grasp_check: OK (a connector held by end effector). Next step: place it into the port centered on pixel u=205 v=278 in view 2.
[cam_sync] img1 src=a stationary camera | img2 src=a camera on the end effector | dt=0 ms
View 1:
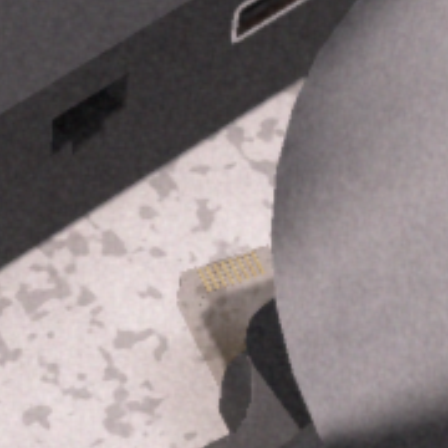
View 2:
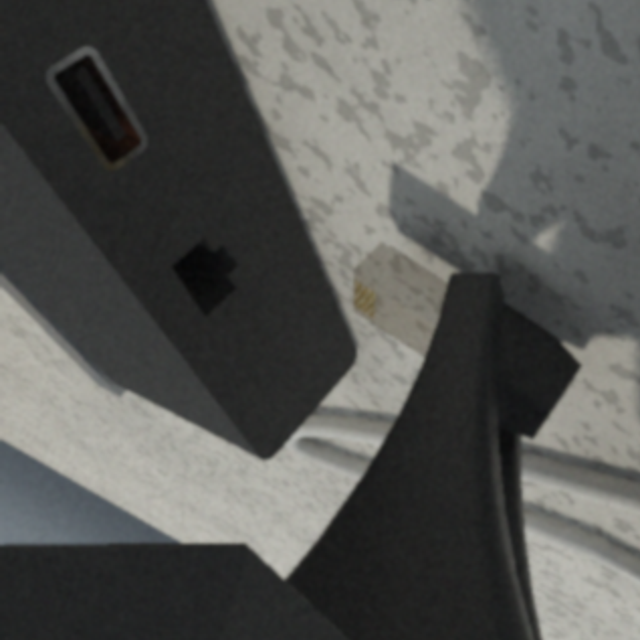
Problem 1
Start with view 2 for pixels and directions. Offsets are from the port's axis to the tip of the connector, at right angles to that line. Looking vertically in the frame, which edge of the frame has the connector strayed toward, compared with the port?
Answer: The top edge
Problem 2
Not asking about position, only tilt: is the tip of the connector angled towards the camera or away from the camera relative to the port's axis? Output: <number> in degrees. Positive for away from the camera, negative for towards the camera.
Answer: -15
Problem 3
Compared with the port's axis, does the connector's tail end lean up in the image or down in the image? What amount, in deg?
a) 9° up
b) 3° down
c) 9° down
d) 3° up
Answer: c
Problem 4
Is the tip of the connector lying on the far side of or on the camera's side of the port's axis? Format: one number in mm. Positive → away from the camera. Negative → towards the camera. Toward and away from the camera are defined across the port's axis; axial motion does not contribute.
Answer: +2
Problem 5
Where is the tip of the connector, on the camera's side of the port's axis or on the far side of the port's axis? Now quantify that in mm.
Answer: far side, 2 mm
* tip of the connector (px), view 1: (221, 274)
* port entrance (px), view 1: (90, 114)
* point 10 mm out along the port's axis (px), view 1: (142, 166)
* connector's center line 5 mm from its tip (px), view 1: (238, 305)
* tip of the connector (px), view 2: (366, 276)
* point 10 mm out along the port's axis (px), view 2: (258, 302)
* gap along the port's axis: 23 mm
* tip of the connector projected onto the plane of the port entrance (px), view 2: (246, 223)
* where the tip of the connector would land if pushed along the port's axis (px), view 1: (104, 157)
